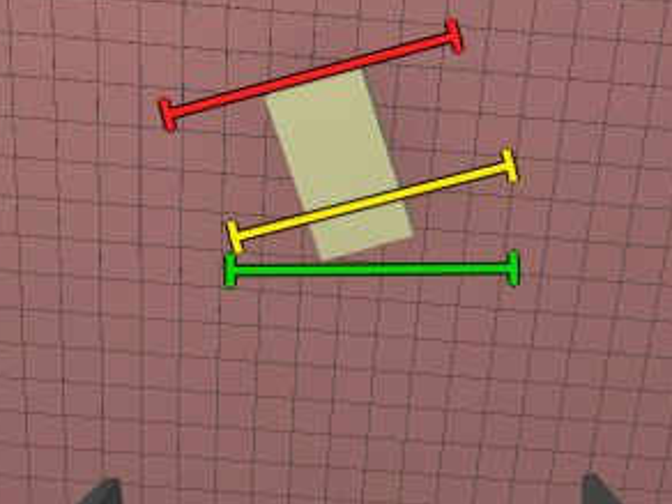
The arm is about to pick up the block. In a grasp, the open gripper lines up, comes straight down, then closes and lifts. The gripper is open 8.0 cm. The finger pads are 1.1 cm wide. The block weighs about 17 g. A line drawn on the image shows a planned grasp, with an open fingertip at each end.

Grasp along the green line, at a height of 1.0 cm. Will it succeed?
No.
